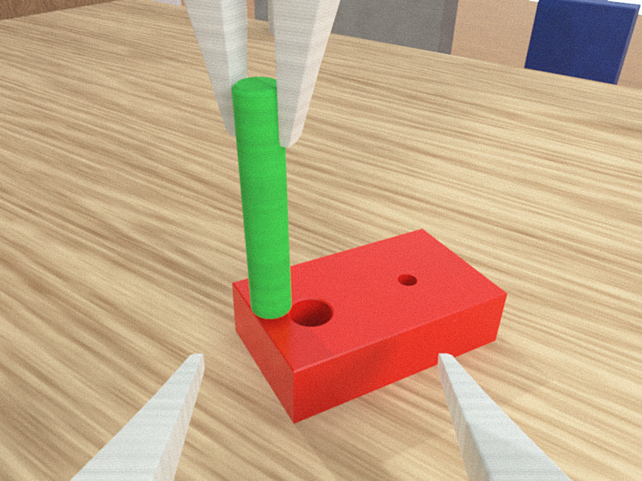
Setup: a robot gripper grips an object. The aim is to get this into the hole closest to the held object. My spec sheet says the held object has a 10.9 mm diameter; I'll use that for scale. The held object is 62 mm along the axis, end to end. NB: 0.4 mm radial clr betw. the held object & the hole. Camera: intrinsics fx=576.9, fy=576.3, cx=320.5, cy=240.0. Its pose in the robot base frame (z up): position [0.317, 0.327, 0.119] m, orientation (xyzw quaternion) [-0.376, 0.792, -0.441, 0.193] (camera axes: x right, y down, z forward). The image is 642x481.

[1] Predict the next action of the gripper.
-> Shift the object 11 mm to the right. Then guide it straight in.
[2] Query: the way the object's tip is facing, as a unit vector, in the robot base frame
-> [0.00, -0.04, -1.00]
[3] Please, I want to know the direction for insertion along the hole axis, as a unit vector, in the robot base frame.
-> [0.00, 0.00, -1.00]
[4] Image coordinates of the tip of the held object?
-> (271, 307)
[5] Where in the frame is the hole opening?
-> (310, 311)
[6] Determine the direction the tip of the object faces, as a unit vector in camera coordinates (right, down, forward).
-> [0.00, 0.83, 0.56]
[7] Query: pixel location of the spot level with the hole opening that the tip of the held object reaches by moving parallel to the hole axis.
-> (271, 311)
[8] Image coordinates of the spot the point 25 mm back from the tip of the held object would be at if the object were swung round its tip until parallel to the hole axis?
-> (269, 228)
